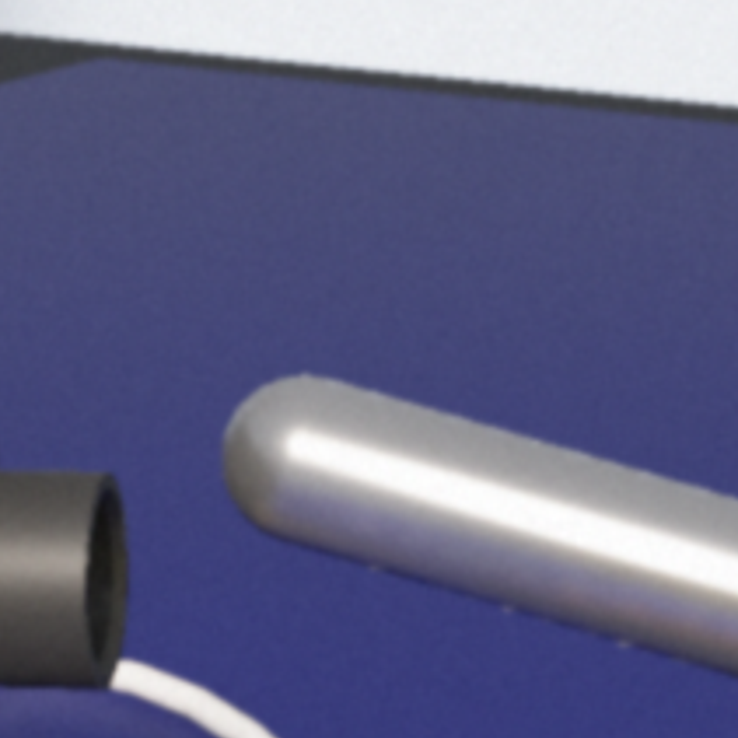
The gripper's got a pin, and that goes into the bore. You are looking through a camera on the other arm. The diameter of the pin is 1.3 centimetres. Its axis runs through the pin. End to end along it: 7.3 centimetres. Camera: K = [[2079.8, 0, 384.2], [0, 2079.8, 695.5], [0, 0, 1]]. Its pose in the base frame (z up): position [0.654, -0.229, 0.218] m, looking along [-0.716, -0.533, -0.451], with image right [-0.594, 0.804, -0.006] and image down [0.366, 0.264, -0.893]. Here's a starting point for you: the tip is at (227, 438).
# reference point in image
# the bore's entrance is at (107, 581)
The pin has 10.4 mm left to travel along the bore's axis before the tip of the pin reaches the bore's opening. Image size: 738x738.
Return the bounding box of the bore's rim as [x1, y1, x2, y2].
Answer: [90, 499, 124, 664]
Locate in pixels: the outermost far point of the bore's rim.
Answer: (124, 579)
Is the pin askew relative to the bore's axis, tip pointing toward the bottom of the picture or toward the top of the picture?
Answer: Up
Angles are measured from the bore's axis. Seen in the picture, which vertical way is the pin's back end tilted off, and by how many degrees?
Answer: Down, 15.2°
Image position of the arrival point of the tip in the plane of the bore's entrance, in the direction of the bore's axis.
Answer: (95, 435)
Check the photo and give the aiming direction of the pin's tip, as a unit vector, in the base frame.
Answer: [0.40, -0.89, 0.23]
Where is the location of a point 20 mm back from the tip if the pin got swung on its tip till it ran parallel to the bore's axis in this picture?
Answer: (484, 443)
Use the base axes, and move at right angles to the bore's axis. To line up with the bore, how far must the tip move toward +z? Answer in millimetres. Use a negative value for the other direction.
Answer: -13
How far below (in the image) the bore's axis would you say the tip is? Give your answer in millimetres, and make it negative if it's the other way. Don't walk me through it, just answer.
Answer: -12
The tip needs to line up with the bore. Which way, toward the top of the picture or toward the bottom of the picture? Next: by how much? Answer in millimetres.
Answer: 12 mm down
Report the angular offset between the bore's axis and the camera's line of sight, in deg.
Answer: 78.3
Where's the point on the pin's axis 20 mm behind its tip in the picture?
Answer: (472, 511)
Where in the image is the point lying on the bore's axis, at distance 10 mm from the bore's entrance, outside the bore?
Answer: (229, 585)
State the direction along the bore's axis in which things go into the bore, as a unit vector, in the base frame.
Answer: [0.53, -0.85, 0.00]
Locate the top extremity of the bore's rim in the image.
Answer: (108, 499)
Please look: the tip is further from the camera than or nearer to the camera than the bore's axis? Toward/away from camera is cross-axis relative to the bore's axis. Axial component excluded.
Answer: Nearer
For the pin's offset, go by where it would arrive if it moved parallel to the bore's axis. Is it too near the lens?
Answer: Yes
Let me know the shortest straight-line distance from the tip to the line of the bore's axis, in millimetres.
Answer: 13
